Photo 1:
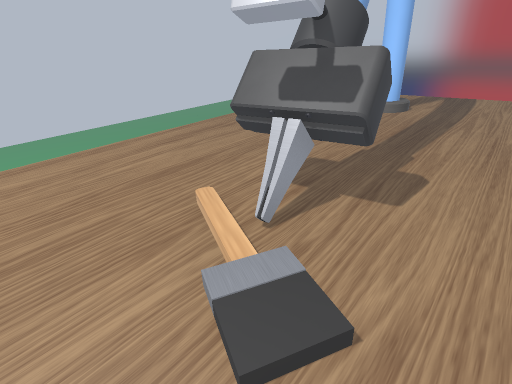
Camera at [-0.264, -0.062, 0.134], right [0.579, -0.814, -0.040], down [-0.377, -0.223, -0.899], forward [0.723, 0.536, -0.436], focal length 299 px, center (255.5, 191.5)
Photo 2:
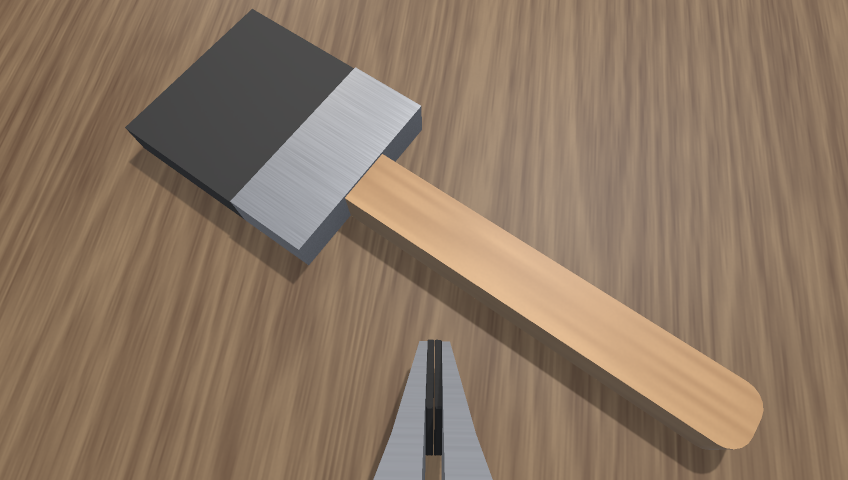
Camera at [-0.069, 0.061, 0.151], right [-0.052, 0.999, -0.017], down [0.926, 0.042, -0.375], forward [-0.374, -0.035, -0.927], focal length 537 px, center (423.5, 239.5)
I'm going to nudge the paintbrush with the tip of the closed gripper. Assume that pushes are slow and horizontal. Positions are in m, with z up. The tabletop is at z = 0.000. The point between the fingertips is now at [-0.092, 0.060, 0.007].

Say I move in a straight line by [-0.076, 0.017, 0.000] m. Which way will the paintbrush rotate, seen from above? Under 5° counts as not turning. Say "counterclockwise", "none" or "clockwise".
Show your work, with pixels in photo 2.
The push goes from [434, 361] to [498, 121].
In photo 2, it goes mostly up.
The center of mass is at [366, 185].
The push's line passes right of the center of mass.
Pushing up, right of the center of mass, turns it counterclockwise.
Answer: counterclockwise

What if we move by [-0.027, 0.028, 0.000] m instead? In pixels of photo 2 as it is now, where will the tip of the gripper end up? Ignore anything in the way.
[536, 268]

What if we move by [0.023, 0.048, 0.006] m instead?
[633, 465]

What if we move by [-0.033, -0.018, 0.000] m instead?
[377, 244]
